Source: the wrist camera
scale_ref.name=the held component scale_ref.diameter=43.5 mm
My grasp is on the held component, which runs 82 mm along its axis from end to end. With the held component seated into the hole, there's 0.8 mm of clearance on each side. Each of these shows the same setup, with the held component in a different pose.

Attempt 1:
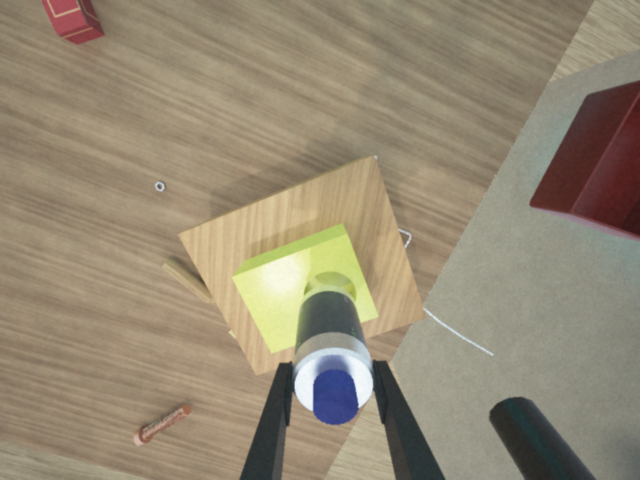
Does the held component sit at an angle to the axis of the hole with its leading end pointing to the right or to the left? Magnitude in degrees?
Left, 1°
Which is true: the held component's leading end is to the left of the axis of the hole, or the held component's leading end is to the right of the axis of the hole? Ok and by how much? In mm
Left, 3 mm
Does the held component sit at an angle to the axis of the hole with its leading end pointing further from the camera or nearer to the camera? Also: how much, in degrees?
Nearer, 2°
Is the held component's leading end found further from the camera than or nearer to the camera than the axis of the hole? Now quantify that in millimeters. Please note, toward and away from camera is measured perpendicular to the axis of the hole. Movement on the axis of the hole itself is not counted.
Nearer, 1 mm
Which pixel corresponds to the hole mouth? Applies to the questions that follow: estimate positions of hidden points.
[330, 296]

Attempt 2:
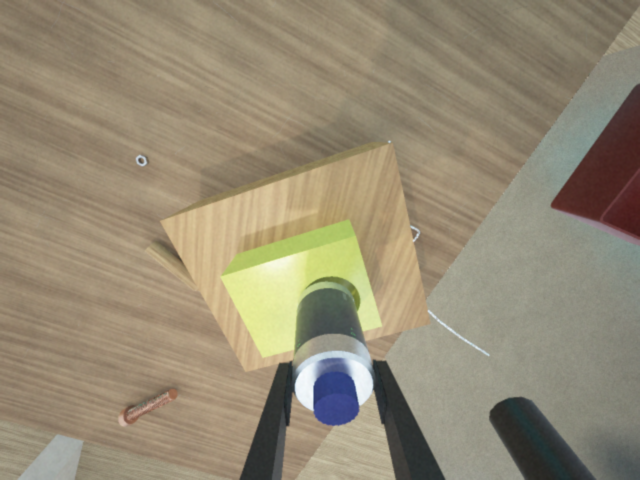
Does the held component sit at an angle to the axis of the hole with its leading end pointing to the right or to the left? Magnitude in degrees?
Left, 2°
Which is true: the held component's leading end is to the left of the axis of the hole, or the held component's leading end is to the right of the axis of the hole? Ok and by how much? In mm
Left, 4 mm
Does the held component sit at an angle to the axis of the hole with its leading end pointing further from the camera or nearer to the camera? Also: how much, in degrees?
0°
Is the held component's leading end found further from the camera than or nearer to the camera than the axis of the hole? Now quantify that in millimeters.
Further, 2 mm
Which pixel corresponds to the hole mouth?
[330, 302]

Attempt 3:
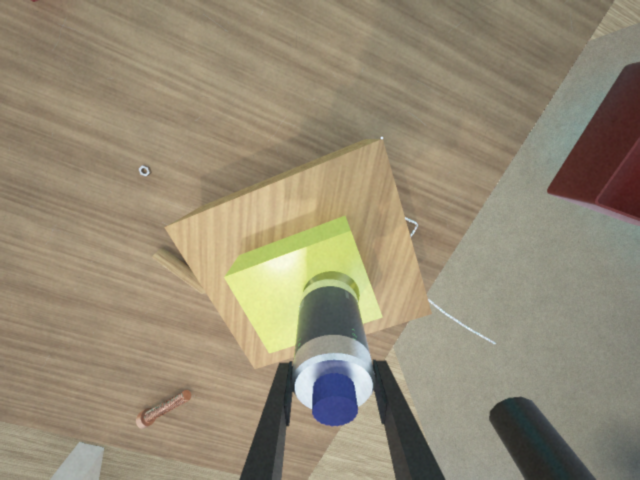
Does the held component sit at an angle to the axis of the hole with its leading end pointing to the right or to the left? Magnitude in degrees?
0°
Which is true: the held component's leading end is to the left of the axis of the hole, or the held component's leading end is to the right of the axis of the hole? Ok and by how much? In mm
Left, 2 mm
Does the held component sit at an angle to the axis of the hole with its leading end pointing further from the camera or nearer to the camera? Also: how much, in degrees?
Nearer, 3°
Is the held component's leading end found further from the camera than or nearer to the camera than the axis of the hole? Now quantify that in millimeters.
Nearer, 1 mm
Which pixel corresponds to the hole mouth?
[331, 296]

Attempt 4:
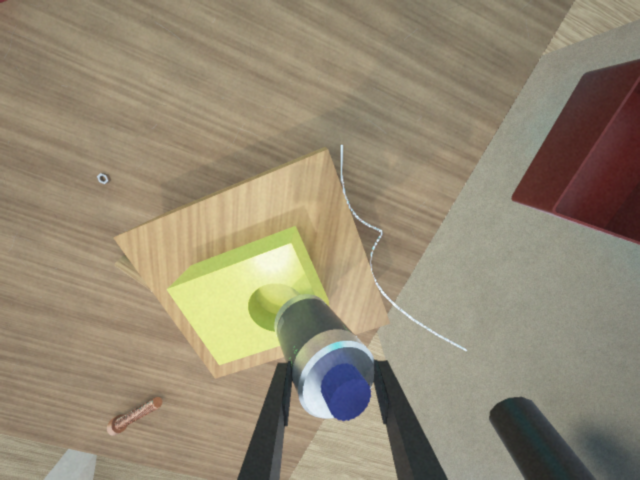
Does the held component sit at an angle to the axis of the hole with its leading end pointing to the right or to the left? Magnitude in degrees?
Left, 17°
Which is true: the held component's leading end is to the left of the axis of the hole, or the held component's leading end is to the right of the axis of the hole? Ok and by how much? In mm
Right, 21 mm
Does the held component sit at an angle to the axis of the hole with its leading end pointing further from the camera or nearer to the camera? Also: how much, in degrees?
Further, 14°
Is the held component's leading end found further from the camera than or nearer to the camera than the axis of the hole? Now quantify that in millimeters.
Further, 2 mm
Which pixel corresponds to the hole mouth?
[277, 308]

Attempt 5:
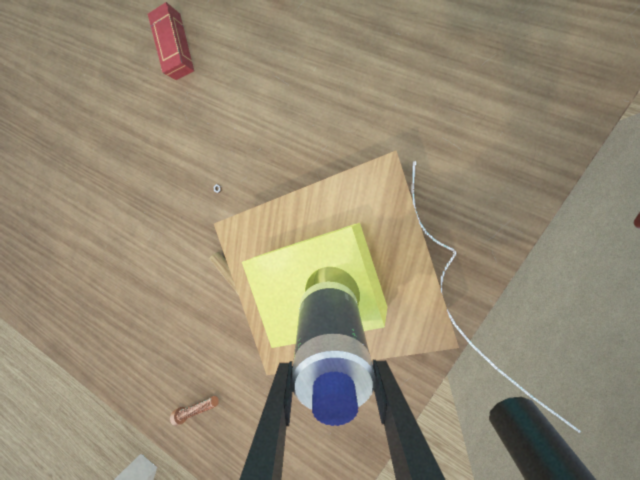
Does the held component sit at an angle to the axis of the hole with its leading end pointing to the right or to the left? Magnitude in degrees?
Left, 17°
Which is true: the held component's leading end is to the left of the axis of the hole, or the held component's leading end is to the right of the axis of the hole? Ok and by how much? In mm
0 mm
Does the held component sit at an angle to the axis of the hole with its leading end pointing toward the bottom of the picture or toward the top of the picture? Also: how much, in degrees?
Up, 13°
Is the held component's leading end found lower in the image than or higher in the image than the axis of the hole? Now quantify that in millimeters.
Lower, 5 mm
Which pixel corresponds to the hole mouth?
[331, 294]

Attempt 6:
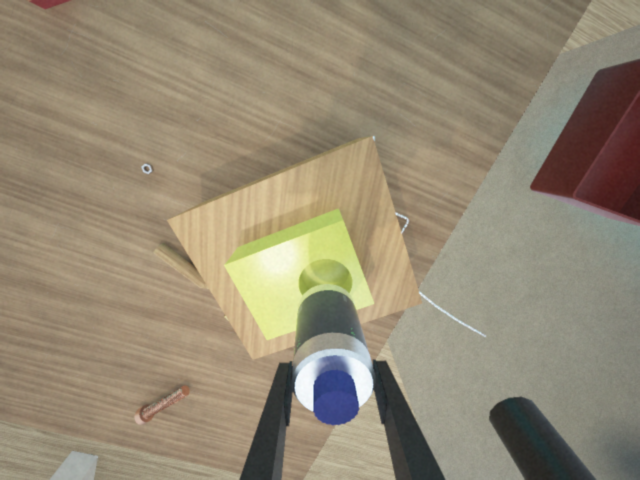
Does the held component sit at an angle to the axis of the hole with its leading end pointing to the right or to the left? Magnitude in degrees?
Left, 1°
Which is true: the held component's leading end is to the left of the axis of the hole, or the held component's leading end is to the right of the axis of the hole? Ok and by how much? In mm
Left, 1 mm
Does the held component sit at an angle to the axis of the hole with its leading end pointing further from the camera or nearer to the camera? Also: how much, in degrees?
Further, 1°
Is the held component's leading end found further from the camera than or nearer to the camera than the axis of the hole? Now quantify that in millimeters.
Further, 9 mm
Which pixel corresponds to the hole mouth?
[325, 283]

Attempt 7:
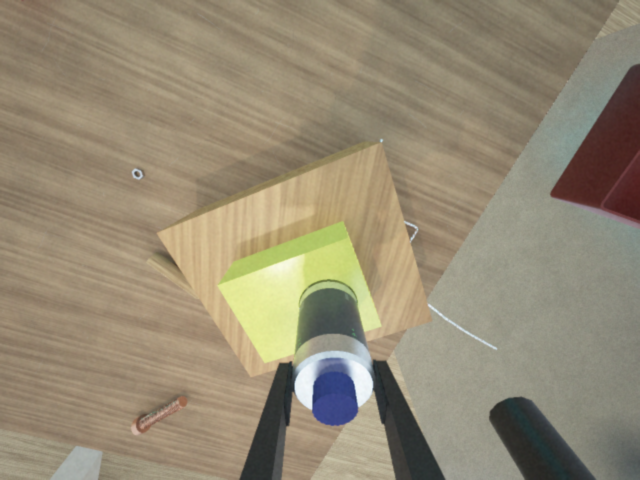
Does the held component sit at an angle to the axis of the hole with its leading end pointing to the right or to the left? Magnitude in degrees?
0°
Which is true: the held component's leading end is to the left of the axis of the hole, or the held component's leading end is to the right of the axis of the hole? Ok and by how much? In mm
0 mm
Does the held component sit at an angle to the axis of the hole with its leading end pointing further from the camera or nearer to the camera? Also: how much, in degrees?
0°
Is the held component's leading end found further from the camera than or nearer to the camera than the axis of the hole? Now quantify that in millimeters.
0 mm
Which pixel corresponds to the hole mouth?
[328, 305]

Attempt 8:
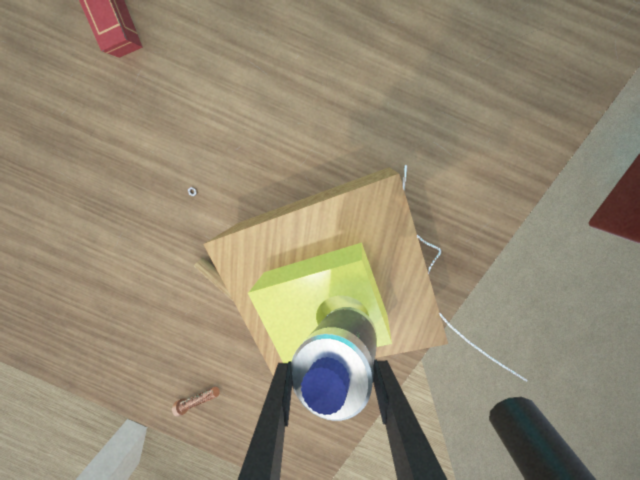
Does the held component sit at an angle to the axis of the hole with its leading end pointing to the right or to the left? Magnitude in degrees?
Right, 7°
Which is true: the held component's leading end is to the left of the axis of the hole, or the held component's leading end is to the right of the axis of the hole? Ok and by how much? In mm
Right, 6 mm
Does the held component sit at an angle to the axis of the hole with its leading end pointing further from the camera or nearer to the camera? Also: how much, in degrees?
Further, 21°
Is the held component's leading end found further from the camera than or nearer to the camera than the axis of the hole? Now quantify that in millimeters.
0 mm
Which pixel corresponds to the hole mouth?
[342, 319]
